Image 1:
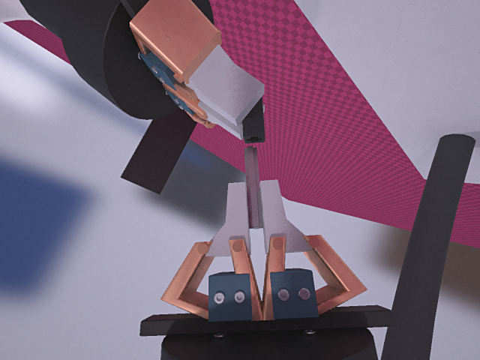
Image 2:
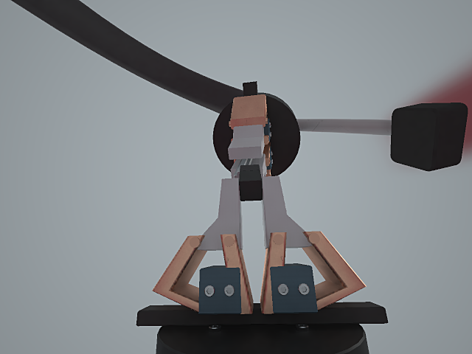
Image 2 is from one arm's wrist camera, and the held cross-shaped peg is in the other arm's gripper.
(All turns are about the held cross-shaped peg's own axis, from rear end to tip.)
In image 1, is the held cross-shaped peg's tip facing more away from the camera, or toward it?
Away
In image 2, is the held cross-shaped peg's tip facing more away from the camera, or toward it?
Toward
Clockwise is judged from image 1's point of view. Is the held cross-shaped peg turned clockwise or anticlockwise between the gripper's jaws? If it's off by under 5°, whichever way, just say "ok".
ok
